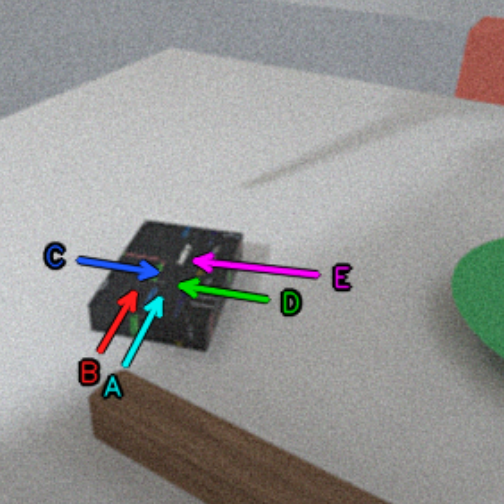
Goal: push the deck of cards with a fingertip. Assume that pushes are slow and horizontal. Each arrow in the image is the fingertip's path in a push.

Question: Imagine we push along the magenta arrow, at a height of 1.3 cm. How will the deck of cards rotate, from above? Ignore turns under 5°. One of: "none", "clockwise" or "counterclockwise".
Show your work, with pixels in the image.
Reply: The push goes from (316, 274) to (196, 261).
In the image, it goes mostly left.
The center of mass is at (172, 278). Projected to the push's height, it's at (172, 273).
The push's line passes above the center of mass.
Pushing left, above the center of mass, turns it counterclockwise.
Answer: counterclockwise
